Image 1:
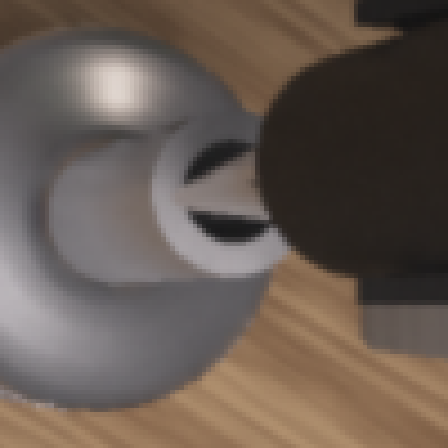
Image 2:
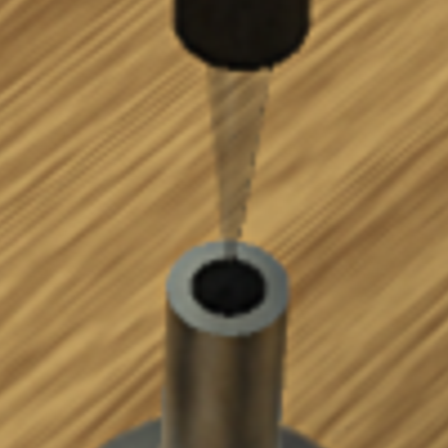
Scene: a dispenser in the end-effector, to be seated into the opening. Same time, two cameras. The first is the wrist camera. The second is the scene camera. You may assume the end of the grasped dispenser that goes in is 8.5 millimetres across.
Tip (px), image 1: [182, 198]
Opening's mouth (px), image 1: [233, 192]
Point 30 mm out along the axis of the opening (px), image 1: [358, 168]
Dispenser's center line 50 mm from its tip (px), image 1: [421, 155]
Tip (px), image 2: [229, 255]
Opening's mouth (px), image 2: [228, 287]
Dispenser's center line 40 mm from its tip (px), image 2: [241, 22]
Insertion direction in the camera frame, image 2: [-0.04, 0.71, 0.70]
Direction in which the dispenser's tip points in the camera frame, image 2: [-0.04, 0.70, 0.72]
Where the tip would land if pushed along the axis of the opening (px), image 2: [229, 256]
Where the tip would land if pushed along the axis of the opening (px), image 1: [181, 198]
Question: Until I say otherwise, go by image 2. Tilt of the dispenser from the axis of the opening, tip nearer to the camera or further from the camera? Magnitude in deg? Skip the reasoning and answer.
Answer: Further, 1°
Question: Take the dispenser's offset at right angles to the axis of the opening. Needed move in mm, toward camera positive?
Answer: 4.6 mm
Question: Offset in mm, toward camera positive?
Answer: -4.6 mm
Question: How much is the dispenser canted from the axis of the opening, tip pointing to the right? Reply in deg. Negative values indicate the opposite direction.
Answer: 0
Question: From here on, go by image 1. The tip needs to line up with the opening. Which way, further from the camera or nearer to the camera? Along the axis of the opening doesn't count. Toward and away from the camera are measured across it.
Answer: Further
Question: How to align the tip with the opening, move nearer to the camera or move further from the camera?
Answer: Further
